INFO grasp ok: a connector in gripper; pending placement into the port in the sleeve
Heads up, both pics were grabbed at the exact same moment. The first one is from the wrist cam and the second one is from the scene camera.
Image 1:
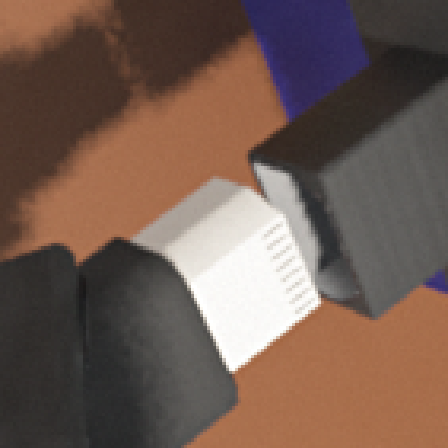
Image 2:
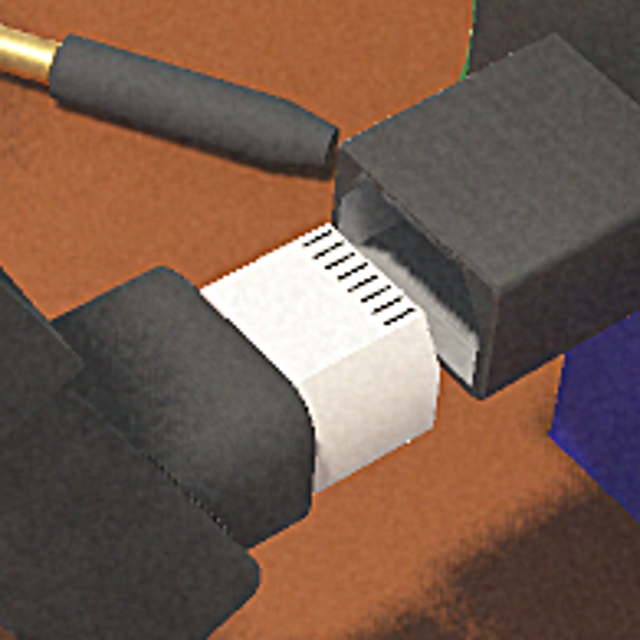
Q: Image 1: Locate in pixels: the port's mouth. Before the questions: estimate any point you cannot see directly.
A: (309,236)

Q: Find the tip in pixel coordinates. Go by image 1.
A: (271,247)

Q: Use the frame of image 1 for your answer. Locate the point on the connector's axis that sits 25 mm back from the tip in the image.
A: (120,362)

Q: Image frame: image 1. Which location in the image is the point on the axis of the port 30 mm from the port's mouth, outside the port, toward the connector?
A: (124,375)

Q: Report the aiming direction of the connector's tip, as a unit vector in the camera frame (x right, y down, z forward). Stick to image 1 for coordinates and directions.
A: [0.79, -0.57, 0.24]

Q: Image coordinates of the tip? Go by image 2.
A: (372,315)

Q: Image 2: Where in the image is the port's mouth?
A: (408,273)

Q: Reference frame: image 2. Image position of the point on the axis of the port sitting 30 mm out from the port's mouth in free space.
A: (138,421)

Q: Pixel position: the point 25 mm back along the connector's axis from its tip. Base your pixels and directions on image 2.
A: (148,436)

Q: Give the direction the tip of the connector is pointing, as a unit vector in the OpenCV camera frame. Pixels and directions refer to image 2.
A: [0.78, -0.44, 0.45]

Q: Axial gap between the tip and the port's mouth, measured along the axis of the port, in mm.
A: 3.8 mm

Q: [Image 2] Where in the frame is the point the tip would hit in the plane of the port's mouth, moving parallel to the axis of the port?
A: (405,297)

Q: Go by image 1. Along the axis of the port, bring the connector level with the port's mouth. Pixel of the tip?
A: (293,230)

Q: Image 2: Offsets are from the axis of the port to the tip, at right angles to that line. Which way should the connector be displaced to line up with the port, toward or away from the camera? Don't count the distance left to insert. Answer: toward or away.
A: toward

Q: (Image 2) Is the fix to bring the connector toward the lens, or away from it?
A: Toward the lens, 2.6 mm.

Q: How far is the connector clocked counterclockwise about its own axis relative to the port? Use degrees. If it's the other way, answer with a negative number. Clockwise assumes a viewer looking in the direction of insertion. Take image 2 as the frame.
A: 1

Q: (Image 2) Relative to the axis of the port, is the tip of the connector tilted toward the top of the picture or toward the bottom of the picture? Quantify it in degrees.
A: 0°
